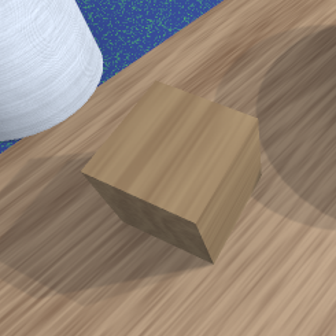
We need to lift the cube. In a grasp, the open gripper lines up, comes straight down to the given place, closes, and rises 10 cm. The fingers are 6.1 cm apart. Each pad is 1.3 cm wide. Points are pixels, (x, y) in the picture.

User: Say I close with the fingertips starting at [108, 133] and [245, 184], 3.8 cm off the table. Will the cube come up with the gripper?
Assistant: Yes.
